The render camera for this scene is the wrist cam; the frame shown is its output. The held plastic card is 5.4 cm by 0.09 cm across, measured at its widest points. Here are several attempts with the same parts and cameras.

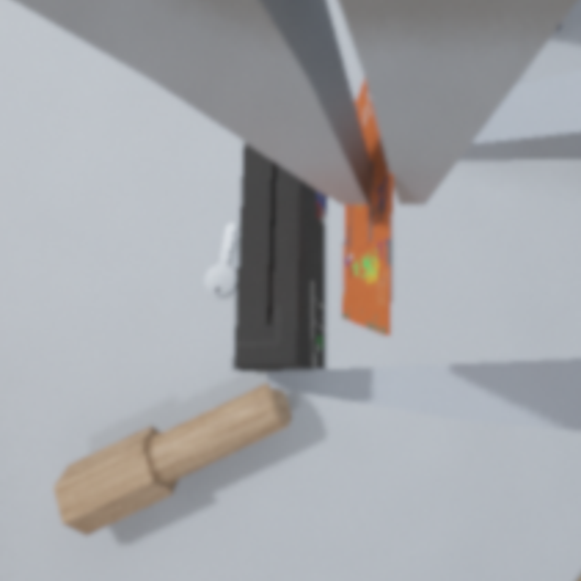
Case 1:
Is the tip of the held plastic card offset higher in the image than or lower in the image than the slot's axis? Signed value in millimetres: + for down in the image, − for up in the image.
0
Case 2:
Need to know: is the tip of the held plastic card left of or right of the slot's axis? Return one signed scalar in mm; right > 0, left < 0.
24
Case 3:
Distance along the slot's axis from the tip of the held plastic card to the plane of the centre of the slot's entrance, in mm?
Unclear from this far: about 2 to 24 mm. A closer look would settle it.

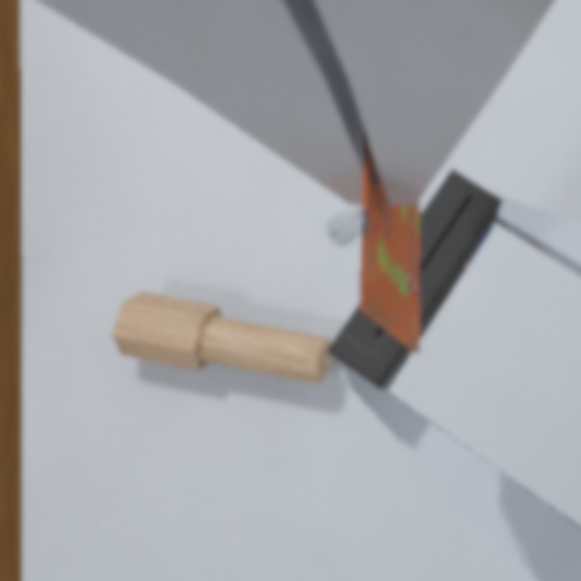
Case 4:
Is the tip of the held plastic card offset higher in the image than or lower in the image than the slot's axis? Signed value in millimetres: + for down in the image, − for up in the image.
3
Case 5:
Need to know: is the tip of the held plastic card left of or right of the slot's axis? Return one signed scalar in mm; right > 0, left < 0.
-2
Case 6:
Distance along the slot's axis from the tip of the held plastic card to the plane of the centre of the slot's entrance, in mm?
Unclear when looking along the axis: about 13 to 36 mm. A look from the side would settle it.

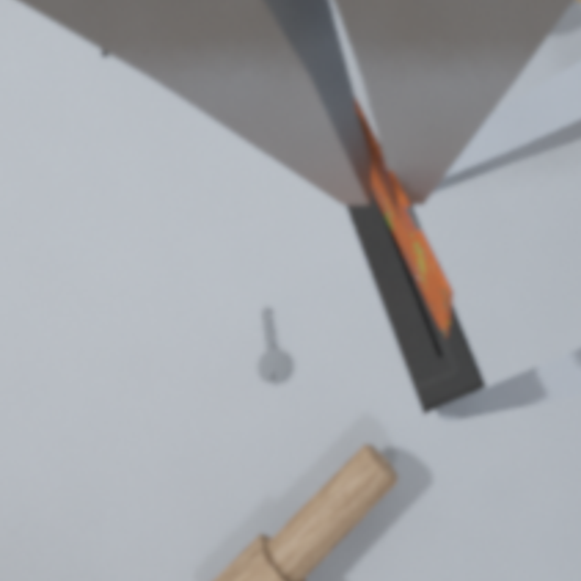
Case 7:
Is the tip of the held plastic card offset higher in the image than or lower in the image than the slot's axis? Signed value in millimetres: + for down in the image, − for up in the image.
-2
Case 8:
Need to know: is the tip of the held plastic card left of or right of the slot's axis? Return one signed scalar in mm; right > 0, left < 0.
-1
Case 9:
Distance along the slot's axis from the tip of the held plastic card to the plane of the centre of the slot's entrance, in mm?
Unclear when looking along the axis: about 8 to 30 mm. A look from the side would settle it.

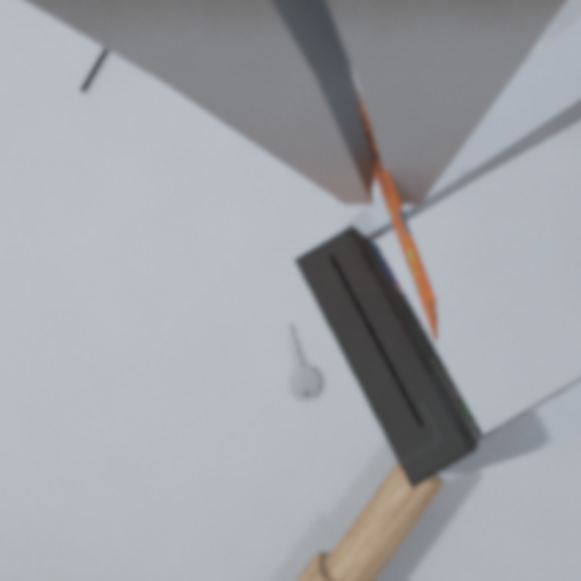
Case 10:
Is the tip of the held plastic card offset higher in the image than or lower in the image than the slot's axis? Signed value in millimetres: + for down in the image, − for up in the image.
-24
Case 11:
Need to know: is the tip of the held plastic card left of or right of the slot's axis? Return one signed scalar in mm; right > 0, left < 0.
9
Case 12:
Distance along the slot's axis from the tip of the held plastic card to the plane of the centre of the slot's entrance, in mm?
Unclear when looking along the axis: about 0 to 13 mm. A look from the side would settle it.

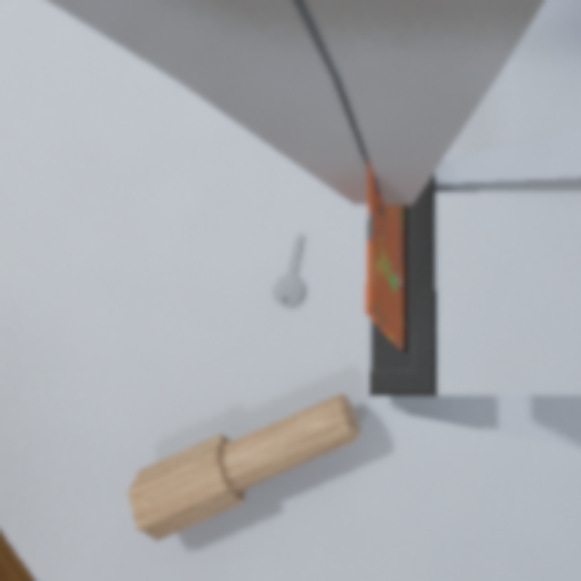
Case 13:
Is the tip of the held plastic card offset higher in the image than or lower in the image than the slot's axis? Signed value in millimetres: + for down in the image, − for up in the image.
0
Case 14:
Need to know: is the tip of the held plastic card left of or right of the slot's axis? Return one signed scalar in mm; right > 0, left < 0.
0
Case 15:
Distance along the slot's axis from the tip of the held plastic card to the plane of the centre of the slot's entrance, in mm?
Unclear when looking along the axis: about 7 to 28 mm. A look from the side would settle it.

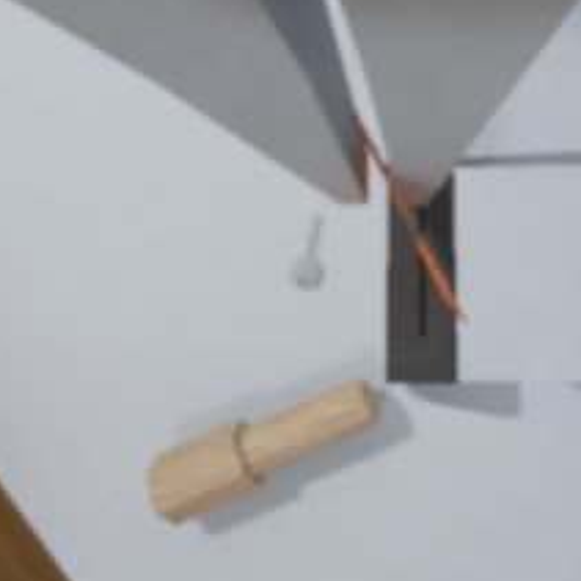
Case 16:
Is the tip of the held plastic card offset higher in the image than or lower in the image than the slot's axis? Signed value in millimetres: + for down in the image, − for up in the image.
0
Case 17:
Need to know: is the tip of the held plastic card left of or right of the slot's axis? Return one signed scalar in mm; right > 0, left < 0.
0
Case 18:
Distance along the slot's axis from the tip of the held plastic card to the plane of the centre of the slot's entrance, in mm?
Unclear when looking along the axis: about 0 to 14 mm. A look from the side would settle it.

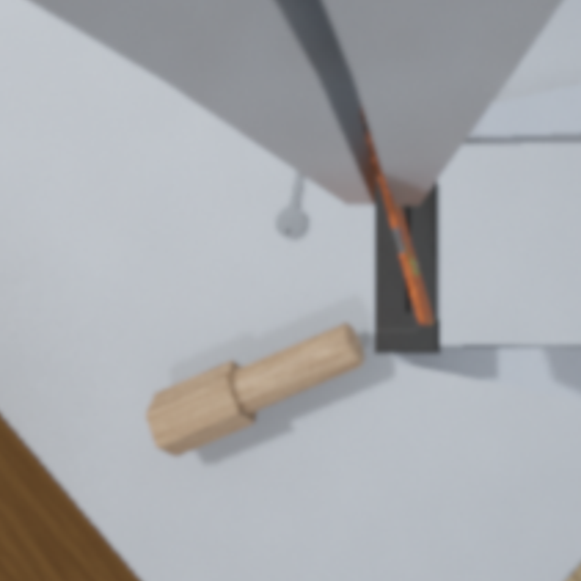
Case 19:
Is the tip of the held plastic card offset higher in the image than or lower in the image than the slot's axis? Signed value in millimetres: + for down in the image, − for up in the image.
4
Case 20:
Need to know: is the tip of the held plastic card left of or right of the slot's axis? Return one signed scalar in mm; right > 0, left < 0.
0
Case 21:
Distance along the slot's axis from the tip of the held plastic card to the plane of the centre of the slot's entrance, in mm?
Unclear when looking along the axis: about 6 to 28 mm. A look from the side would settle it.
